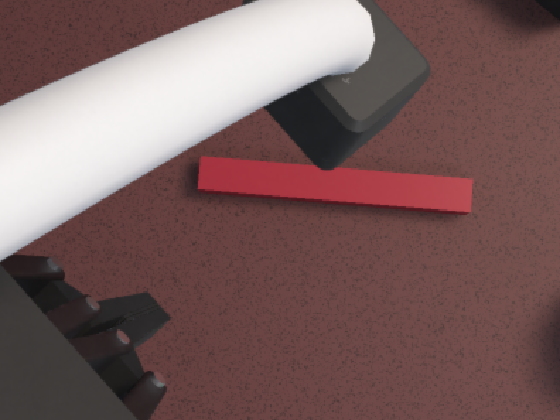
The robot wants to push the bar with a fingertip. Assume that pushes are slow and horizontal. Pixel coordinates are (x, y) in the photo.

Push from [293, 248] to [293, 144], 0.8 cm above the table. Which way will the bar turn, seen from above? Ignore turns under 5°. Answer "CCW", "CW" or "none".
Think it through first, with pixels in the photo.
In the photo, it goes mostly up.
The center of mass is at [334, 185].
The push's line passes left of the center of mass.
Pushing up, left of the center of mass, turns it clockwise.
Answer: CW
